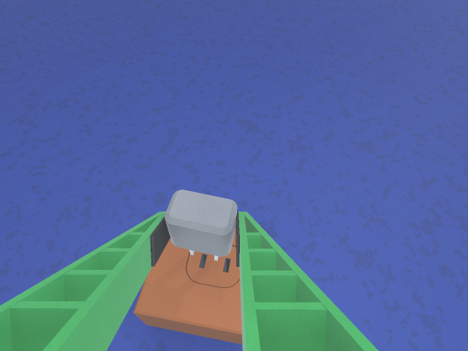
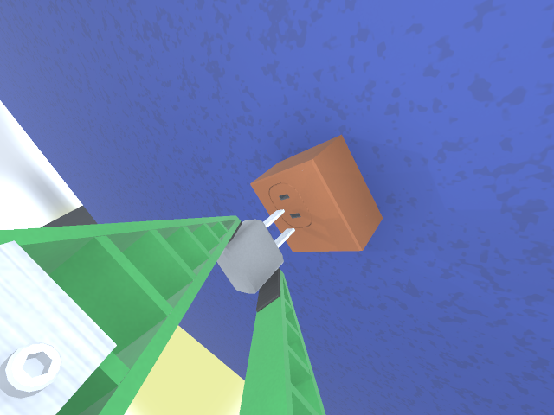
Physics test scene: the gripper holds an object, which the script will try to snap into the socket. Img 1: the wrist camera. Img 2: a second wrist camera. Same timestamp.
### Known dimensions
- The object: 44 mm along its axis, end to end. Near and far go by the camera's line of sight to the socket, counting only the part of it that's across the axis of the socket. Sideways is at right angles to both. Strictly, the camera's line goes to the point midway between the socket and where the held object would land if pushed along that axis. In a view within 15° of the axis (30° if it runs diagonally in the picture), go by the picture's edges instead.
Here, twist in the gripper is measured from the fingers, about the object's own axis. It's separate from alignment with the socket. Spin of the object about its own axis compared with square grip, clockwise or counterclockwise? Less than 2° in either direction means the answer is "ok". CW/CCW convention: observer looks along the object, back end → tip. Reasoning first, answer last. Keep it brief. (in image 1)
Across its tip, its midline runs from (192, 249) to (218, 255)
Square in the fingers, that would run from (191, 252) to (219, 252)
So it's rolled about 12° clockwise
So: clockwise
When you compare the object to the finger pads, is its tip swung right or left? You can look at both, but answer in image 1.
left
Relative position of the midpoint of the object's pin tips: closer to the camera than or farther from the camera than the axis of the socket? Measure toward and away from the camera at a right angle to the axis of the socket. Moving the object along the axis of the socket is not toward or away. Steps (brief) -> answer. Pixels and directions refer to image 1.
Image 1: tip at (205, 252), socket at (215, 263)
Image 2: tip at (286, 220), socket at (289, 206)
Let g be the gap along the axis, d the offset away from image 1's camera, and s the offset to the right in image 1
s ≈ -4.2 mm
In image 1 it looks 5.9 mm out along the axis: 0.36 g + 0.93 d + 0.03 s = 5.9
In image 2 it looks 6.8 mm out along the axis: 0.79 g + 0.61 d - 0.01 s = 6.8
Solving: g = 5.1 mm, d = 4.5 mm
So: farther
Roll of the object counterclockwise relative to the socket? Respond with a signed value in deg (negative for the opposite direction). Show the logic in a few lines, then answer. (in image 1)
Across its tip, its midline runs from (192, 249) to (218, 255)
Matched to the socket, that would run from (192, 249) to (218, 254)
So it's rolled about 2° clockwise
So: -2
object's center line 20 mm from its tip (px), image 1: (203, 235)
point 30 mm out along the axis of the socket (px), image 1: (212, 237)
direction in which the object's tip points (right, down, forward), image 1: [-0.03, 0.61, 0.79]
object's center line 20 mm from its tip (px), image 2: (263, 241)
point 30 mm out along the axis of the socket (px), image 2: (255, 239)
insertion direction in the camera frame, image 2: [0.60, -0.55, 0.58]
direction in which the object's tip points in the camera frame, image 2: [0.61, -0.53, 0.59]
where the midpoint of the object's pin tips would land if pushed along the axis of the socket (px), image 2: (291, 215)
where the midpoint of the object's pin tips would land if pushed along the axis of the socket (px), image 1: (206, 256)
